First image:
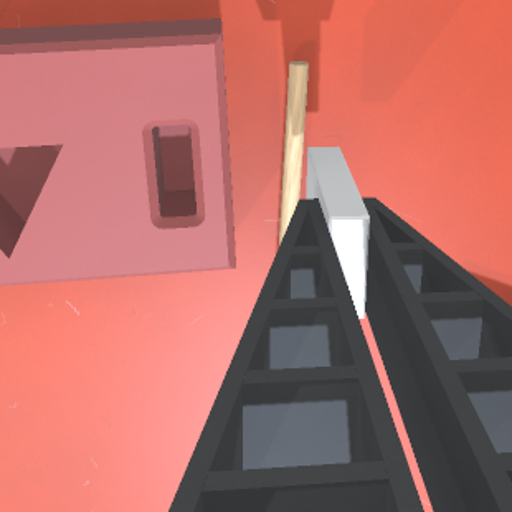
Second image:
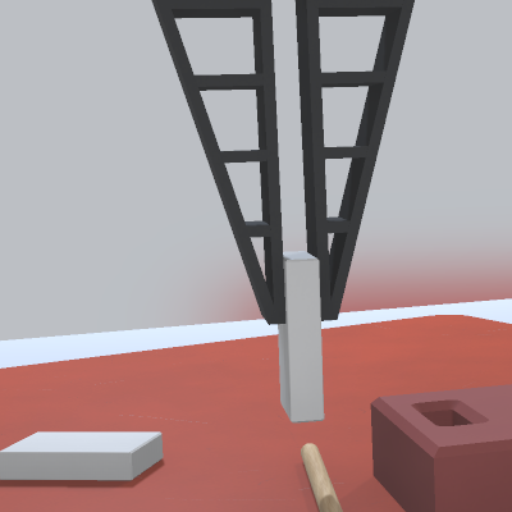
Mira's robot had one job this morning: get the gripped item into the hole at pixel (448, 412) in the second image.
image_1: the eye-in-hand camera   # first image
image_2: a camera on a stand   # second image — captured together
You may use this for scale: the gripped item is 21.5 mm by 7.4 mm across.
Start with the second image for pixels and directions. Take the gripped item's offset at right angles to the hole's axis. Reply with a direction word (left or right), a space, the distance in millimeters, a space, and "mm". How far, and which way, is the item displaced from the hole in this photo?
left 33.9 mm
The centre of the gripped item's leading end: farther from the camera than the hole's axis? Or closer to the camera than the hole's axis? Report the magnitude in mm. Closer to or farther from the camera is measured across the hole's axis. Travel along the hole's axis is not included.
closer, 2.4 mm
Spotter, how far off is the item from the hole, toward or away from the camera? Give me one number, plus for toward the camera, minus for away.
+2.4 mm
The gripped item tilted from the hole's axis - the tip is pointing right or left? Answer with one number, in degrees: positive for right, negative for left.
0
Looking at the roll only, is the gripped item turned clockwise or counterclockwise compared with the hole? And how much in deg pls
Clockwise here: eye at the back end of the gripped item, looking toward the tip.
clockwise, 3°
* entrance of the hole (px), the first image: (174, 175)
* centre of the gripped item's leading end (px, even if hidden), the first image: (322, 189)
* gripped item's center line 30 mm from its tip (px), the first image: (342, 253)
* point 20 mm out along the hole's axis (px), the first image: (169, 214)
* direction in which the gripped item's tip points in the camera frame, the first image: [-0.08, -0.31, 0.95]
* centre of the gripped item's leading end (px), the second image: (301, 412)
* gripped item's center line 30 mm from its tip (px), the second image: (297, 282)
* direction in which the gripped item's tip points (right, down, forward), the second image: [0.02, 1.00, 0.07]
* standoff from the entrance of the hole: 2.2 mm
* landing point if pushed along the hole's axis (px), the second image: (302, 422)
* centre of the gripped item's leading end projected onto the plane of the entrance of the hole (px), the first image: (320, 185)
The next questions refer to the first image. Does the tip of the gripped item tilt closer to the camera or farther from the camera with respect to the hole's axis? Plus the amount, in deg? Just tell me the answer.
0°
